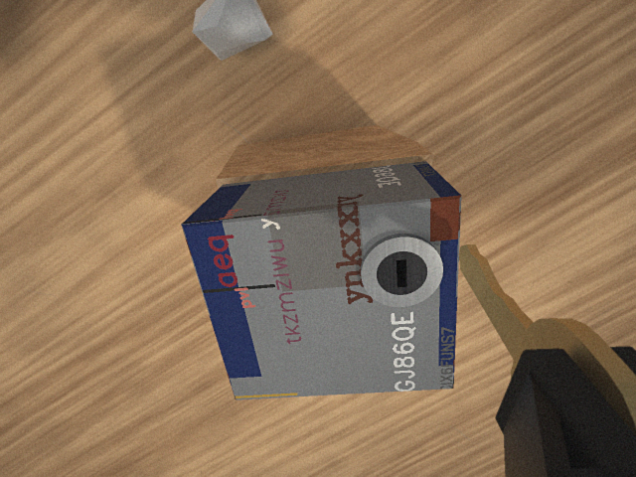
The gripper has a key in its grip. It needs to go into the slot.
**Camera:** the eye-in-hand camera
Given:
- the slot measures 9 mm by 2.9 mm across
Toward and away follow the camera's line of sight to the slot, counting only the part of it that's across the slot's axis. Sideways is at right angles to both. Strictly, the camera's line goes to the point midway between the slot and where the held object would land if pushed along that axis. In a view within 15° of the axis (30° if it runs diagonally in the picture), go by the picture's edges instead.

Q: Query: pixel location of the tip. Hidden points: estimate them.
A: [463, 250]
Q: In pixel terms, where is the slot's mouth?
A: [401, 273]
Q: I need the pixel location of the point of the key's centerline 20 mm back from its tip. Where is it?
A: [496, 299]
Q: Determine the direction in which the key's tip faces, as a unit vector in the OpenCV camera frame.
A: [0.00, -0.51, 0.86]
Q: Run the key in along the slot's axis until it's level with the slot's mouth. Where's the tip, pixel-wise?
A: [460, 246]
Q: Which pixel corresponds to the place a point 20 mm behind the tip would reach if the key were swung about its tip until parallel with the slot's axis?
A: [494, 291]
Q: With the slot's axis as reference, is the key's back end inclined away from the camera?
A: Yes
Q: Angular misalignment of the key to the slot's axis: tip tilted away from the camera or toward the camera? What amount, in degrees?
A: 6 degrees toward
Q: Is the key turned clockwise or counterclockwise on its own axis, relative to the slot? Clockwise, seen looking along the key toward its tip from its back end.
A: Clockwise
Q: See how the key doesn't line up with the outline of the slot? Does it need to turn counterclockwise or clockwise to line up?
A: counterclockwise
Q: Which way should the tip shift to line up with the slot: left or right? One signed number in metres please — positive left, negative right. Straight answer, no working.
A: 0.0177
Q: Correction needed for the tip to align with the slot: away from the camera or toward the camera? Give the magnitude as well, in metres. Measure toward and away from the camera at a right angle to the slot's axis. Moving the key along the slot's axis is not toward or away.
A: 0.0003 m away
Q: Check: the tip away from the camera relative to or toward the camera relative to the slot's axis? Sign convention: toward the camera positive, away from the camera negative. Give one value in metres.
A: 0.0003
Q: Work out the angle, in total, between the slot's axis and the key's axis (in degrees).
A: 6
